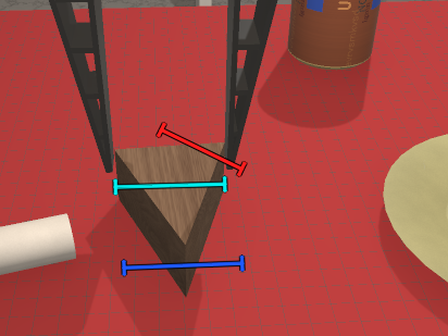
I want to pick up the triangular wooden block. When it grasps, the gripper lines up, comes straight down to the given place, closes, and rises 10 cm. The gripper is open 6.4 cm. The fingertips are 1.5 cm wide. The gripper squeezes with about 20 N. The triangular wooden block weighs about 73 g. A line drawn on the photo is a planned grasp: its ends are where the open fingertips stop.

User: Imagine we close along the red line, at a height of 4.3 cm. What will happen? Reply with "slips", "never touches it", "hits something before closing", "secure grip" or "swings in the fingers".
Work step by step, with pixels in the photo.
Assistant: Open fingertips: (161, 129) and (241, 168)
Way in: clear.
Between the pads: nothing. They close 0.4 cm short of it.
Answer: never touches it
